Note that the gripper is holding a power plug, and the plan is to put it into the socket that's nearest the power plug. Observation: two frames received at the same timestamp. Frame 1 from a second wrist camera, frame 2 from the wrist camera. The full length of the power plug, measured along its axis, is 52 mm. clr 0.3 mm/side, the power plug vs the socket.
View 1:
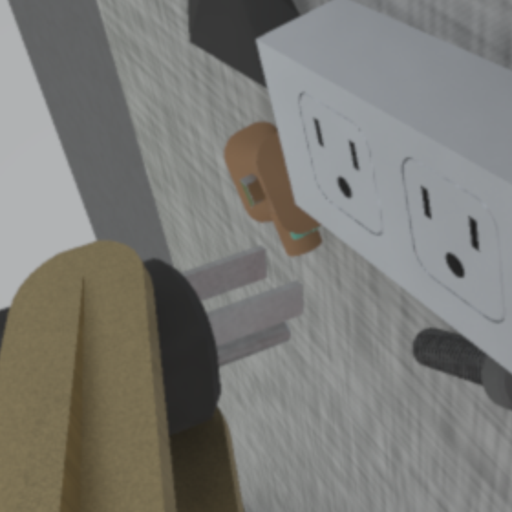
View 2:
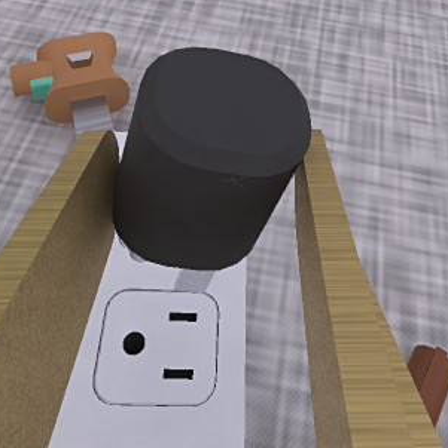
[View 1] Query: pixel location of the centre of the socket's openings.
x=452, y=240

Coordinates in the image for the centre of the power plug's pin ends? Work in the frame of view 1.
x=284, y=302

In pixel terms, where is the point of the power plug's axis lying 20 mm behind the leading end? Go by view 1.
x=181, y=339

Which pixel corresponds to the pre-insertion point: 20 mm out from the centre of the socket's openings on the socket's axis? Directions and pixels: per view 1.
x=358, y=293

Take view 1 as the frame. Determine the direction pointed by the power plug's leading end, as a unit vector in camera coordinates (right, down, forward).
[0.92, -0.32, 0.25]

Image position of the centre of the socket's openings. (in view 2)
x=159, y=344

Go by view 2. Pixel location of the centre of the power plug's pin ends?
x=167, y=256

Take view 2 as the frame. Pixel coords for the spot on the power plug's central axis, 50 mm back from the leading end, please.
x=227, y=105

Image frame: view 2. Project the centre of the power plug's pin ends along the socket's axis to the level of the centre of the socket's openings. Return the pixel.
x=167, y=317

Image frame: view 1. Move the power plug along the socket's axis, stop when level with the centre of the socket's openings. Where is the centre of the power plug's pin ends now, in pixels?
x=429, y=220

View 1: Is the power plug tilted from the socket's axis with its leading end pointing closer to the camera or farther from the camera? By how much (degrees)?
farther, 6°

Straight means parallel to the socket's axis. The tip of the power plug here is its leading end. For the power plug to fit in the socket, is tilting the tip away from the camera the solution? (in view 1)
No

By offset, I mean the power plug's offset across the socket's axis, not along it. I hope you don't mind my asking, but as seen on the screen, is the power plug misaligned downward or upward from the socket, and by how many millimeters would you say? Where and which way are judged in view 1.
Upward, 5.1 mm

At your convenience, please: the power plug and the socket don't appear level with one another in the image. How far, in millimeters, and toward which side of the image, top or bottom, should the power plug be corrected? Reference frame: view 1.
Toward the bottom, 5.1 mm

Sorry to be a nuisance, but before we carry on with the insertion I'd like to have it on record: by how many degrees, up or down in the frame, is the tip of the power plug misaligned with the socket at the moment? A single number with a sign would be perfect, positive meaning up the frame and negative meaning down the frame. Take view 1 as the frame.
-9°

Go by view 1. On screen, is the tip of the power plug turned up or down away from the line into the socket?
down

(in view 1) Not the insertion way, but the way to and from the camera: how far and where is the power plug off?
3.5 mm too far from the camera

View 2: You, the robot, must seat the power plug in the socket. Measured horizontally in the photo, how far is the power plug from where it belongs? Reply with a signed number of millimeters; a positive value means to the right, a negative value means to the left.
+1.9 mm
